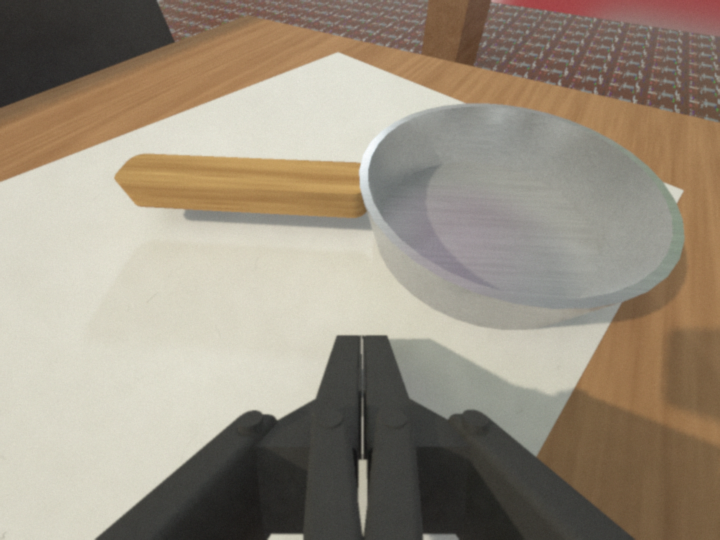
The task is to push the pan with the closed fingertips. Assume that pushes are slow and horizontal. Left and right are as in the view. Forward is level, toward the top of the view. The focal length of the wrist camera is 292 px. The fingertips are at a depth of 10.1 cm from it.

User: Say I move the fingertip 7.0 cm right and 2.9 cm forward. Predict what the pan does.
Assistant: It slides, and turns counterclockwise by about 30° (seen from above).

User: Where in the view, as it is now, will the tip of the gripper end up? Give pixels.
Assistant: (537, 288)

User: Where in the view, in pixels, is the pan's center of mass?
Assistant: (467, 212)

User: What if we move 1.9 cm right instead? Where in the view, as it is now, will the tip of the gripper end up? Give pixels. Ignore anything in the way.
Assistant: (416, 361)
